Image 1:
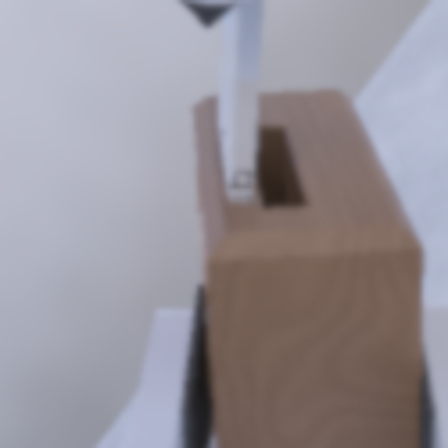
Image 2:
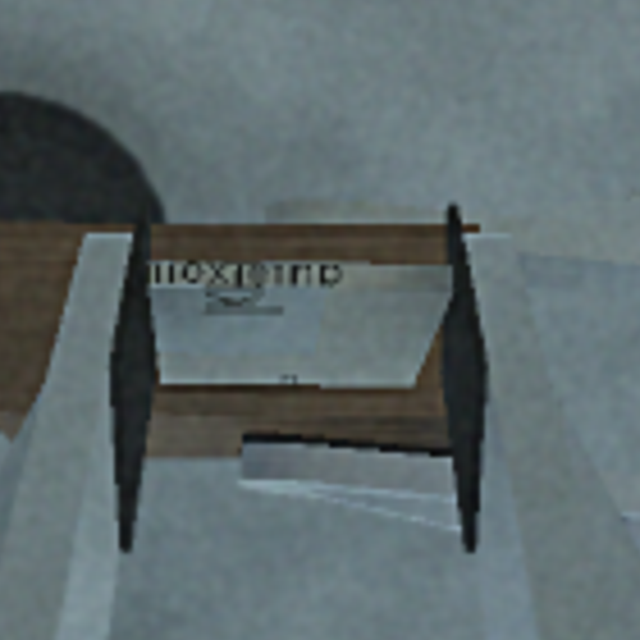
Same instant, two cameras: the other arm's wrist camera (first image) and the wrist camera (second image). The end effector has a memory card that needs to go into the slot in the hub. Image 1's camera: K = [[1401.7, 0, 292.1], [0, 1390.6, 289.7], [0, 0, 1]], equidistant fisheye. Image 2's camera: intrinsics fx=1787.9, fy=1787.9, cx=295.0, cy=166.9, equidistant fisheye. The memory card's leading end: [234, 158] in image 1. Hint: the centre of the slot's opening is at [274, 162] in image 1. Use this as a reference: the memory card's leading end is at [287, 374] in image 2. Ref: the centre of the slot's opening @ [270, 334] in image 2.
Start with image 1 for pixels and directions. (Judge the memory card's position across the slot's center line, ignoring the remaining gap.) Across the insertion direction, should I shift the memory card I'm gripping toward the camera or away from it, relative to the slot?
I should shift it away from the camera.
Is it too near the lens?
Yes
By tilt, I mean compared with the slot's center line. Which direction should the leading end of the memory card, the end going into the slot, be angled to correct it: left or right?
right
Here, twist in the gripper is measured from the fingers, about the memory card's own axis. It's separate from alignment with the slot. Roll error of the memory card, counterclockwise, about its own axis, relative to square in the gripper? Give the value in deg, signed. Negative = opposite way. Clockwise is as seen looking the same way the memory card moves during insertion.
0
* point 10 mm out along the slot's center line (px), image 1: [271, 66]
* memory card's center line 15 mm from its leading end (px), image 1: [241, 11]
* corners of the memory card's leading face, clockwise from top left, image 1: [218, 121], [237, 121], [252, 202], [229, 202]
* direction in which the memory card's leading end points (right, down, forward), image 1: [-0.06, 0.91, 0.42]
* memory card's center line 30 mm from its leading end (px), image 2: [301, 282]
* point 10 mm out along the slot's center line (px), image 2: [270, 314]
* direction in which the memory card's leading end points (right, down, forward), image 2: [-0.04, 0.35, 0.93]
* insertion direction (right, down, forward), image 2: [-0.02, 0.27, 0.96]
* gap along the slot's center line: 1.2 mm
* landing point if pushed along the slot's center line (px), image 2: [286, 376]
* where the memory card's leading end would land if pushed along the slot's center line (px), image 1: [234, 169]
